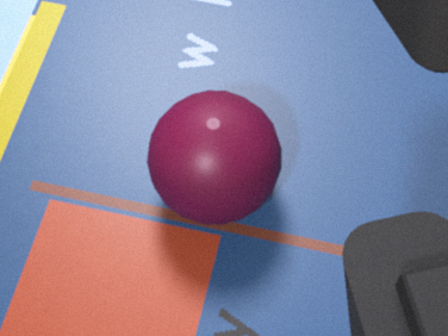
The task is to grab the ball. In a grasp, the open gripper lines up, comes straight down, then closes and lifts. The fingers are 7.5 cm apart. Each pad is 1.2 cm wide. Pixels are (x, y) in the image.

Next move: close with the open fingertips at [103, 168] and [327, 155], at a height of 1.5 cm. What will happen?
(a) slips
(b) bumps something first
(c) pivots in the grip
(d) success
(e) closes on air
d
